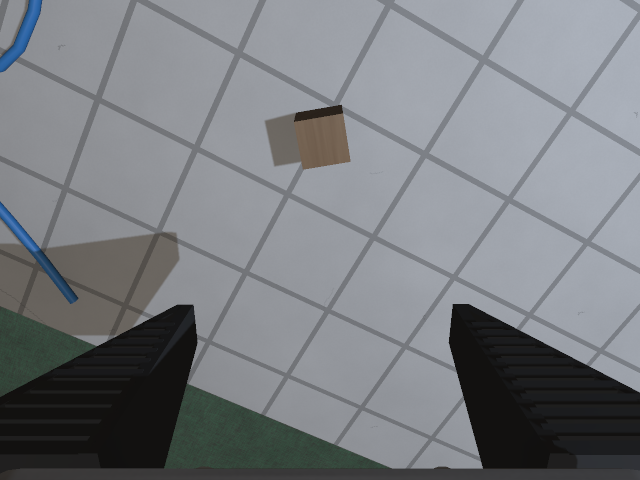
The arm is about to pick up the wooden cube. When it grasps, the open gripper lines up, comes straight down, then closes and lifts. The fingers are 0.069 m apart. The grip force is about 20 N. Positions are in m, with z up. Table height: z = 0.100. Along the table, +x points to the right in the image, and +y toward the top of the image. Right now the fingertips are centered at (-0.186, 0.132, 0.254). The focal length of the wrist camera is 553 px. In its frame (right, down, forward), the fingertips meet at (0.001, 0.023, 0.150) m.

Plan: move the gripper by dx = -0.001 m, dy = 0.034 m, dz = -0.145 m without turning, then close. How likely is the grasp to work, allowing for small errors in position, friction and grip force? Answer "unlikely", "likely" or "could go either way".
could go either way
